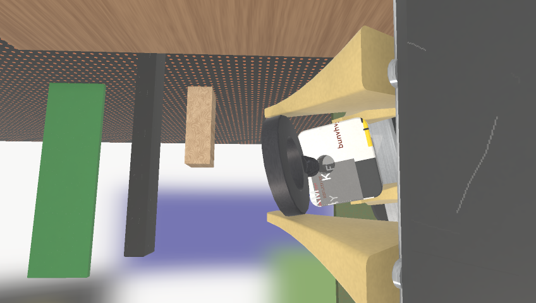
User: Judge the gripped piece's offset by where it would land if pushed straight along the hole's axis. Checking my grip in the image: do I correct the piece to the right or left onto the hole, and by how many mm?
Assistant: Right, 1.8 mm

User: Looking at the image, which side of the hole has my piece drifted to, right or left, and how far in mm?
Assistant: Left, 1.8 mm

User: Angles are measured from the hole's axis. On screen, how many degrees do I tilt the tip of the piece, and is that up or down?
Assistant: 4°, up

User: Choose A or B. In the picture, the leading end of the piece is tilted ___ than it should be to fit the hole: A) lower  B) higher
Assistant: A

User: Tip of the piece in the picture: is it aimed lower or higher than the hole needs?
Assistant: lower

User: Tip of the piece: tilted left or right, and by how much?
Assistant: Left by 2°
